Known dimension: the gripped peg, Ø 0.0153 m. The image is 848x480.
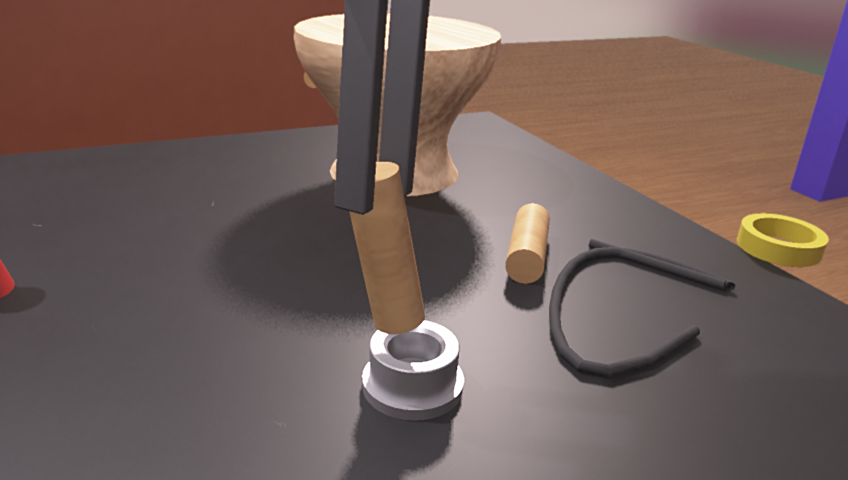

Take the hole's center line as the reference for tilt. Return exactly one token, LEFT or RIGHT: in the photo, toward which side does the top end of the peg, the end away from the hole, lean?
LEFT
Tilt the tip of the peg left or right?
Left
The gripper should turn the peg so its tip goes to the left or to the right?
So the tip goes to the left.
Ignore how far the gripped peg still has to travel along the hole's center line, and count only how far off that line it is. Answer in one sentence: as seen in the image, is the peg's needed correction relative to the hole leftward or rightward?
Its needed correction is rightward.
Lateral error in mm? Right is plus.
-5 mm
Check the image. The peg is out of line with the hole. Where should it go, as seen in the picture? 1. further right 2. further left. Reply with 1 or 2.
1
